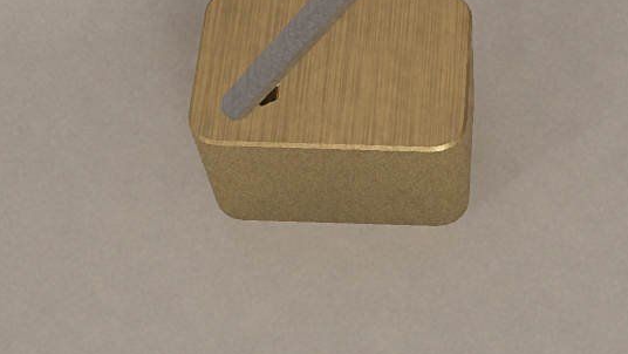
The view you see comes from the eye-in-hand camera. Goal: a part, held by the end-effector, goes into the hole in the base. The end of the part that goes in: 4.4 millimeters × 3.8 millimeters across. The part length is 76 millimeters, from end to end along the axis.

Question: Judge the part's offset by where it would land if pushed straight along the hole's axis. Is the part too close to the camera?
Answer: Yes.
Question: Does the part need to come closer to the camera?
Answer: No.
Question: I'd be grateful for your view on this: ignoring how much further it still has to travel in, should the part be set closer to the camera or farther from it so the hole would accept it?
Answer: farther
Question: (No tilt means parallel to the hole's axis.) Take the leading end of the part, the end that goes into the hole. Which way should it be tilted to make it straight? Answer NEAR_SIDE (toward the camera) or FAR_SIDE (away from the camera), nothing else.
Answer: NEAR_SIDE
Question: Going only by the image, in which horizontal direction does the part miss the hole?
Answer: Leftward
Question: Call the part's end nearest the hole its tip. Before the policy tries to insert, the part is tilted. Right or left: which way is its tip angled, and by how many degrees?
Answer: Left, 31 degrees
